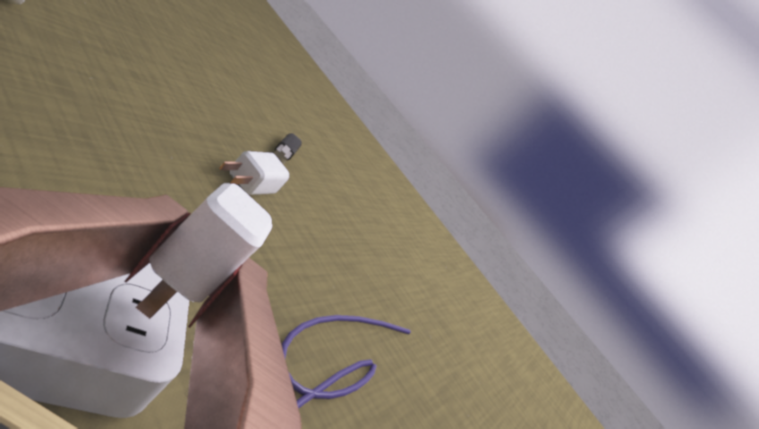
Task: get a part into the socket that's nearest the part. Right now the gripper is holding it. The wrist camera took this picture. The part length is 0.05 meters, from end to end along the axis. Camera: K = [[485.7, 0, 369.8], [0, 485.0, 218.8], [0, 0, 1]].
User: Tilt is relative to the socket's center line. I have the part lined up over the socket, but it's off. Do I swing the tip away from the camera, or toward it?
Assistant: Away from the camera.
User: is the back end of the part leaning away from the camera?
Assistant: yes
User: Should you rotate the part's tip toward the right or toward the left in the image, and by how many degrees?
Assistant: Toward the right, 3.7°
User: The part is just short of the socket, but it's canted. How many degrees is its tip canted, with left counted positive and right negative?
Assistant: +3.7°
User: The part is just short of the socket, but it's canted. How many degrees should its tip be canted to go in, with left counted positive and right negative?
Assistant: -3.7°
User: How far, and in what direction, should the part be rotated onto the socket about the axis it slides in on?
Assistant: 23.0 degrees counterclockwise
